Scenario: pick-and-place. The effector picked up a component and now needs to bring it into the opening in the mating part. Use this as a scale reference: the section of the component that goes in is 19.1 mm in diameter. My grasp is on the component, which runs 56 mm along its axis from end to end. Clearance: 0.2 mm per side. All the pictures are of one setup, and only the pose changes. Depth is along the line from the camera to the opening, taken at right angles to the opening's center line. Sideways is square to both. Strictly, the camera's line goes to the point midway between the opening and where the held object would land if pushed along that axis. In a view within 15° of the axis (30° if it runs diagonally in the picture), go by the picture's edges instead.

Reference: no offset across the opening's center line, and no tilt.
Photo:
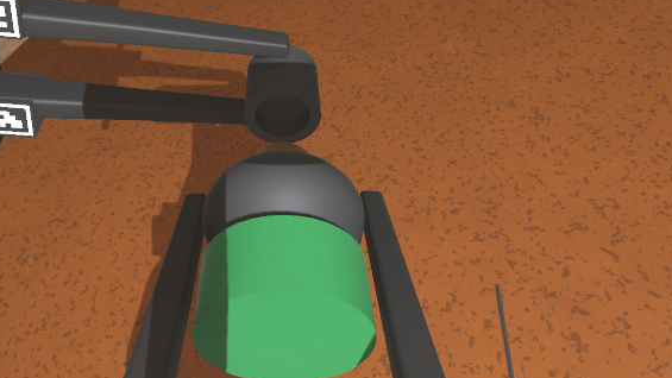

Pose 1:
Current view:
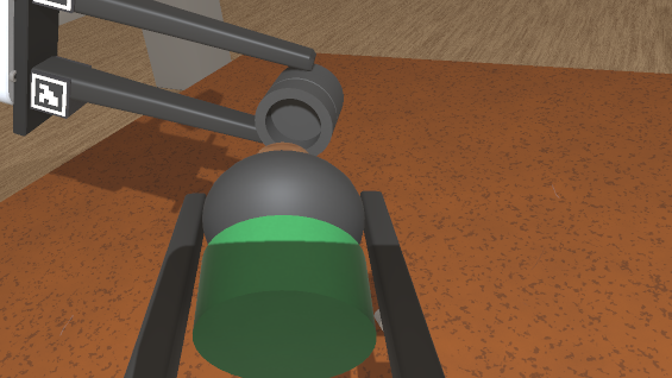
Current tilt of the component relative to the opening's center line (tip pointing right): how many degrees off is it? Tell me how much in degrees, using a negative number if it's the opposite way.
-19
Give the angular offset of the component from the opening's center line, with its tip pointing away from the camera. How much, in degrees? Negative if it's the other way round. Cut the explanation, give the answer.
-9
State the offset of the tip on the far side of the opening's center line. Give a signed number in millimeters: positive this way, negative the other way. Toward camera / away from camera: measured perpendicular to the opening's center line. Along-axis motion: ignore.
5.6
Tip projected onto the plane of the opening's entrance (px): (293, 141)

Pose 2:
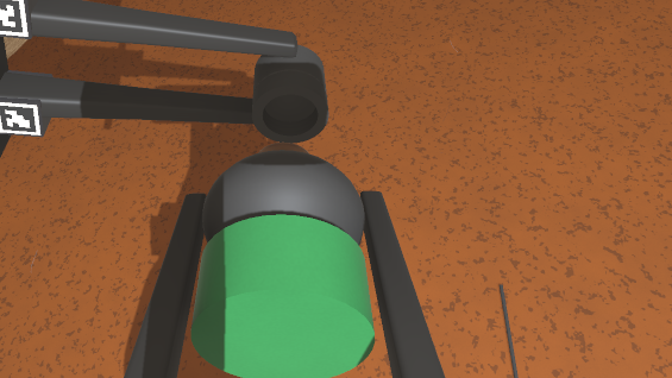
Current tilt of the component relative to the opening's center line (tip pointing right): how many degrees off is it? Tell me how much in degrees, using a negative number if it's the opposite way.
1
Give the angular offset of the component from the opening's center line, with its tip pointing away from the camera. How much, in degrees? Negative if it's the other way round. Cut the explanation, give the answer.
0
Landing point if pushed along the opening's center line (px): (283, 115)

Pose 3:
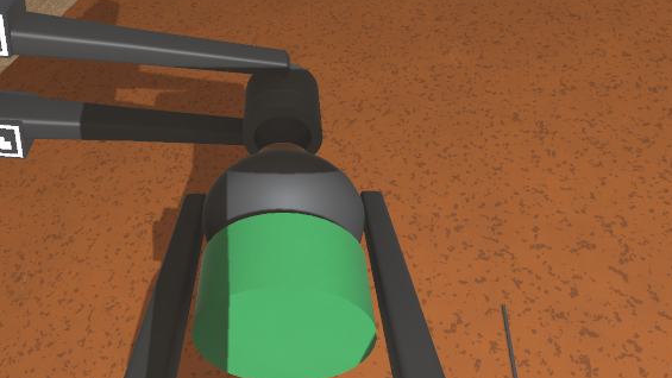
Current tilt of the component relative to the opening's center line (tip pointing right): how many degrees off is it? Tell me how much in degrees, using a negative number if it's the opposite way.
0
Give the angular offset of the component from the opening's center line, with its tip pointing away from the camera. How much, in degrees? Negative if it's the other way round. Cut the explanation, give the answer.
0
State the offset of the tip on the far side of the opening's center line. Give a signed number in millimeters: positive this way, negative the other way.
0.1
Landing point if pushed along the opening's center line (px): (282, 138)

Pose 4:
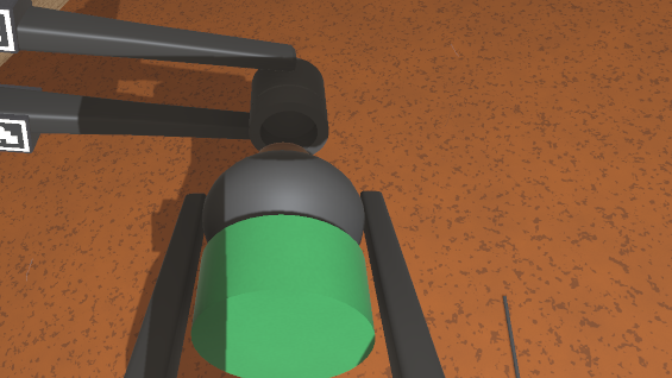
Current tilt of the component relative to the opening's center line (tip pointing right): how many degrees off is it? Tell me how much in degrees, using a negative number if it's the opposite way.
1
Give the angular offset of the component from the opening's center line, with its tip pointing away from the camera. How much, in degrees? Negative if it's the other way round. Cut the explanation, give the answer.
0
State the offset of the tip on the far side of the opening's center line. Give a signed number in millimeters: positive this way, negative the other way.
0.7
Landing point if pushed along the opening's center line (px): (283, 134)

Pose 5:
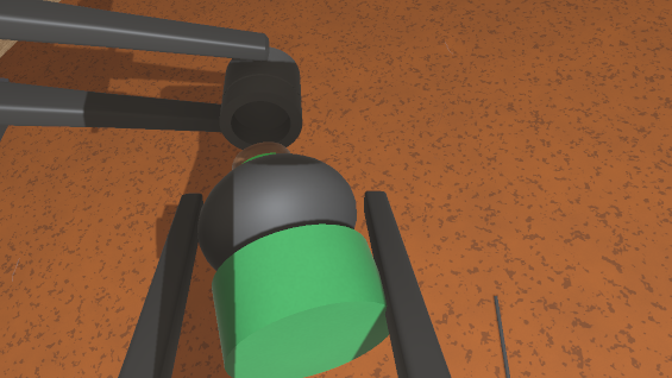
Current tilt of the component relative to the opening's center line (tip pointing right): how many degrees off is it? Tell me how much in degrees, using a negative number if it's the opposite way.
-14
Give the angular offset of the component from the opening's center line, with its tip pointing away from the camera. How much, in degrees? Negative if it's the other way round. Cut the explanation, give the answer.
-6
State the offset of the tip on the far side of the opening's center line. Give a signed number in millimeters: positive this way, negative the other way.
6.1
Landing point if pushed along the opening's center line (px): (261, 137)

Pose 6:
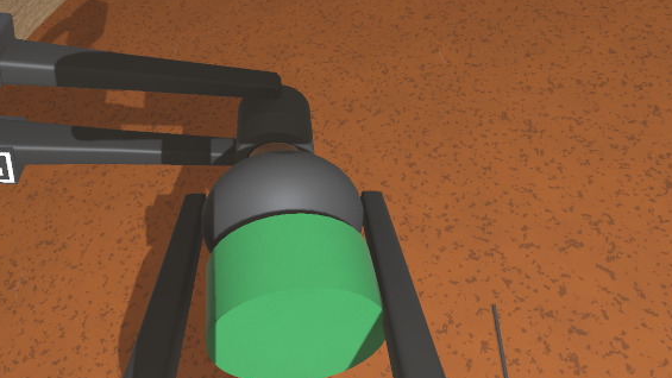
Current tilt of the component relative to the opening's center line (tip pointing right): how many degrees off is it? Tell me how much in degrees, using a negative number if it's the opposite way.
-5
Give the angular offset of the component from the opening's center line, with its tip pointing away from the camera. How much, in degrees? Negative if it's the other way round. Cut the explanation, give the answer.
0
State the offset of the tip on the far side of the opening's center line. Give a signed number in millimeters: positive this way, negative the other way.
-7.1
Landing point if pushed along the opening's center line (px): (274, 146)

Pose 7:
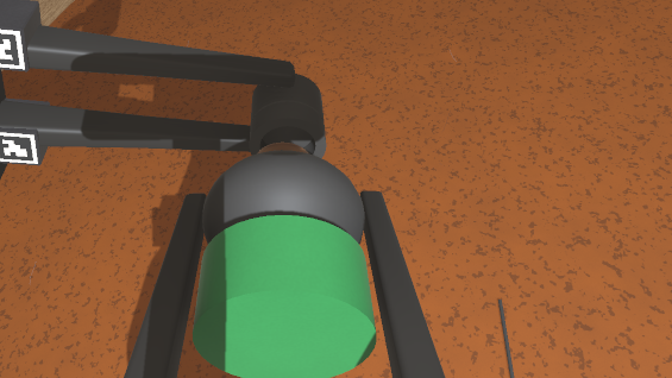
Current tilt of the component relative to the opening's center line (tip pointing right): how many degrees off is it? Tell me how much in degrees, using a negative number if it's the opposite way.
0
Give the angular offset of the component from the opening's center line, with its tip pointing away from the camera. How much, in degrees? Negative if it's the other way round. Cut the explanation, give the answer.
0
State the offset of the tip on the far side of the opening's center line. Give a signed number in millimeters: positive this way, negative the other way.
-8.5
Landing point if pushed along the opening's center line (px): (282, 128)
